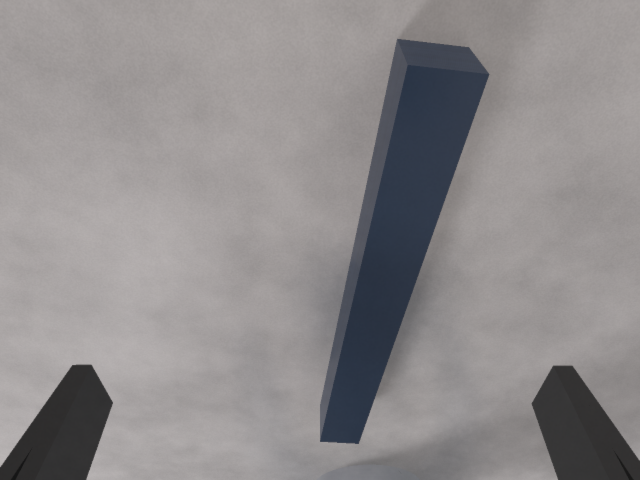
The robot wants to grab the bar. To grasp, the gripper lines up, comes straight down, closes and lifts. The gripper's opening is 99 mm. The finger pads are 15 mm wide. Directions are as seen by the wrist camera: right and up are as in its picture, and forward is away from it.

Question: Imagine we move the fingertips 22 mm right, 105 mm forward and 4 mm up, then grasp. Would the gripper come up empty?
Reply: No
